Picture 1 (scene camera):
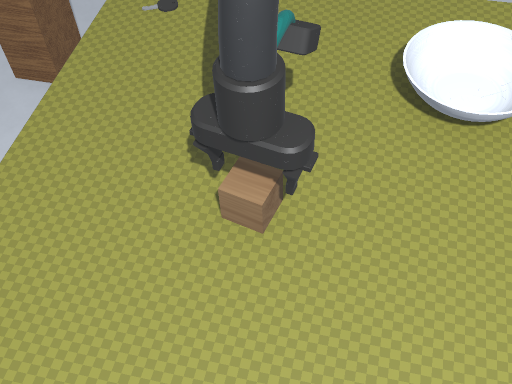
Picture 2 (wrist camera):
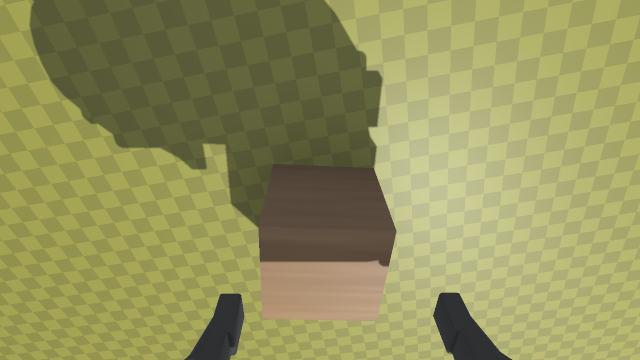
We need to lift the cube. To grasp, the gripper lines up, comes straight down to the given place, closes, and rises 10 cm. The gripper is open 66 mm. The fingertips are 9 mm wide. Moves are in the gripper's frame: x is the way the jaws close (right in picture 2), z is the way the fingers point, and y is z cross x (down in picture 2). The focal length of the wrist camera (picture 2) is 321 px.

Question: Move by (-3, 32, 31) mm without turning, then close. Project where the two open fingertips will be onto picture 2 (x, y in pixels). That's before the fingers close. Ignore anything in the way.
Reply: (255, 296) and (393, 296)

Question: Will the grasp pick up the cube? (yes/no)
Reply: no

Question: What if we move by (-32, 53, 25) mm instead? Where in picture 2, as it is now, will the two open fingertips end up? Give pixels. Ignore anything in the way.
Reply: (197, 336) and (332, 335)

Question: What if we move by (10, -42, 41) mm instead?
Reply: (279, 143) and (448, 144)

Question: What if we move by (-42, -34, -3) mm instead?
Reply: (75, 229) and (313, 230)

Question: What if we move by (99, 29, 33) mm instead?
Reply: (469, 288) and (602, 287)

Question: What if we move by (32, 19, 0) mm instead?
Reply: (335, 339) and (510, 338)

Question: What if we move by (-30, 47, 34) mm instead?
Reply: (204, 312) and (335, 311)

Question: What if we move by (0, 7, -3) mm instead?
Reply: (243, 325) and (434, 324)
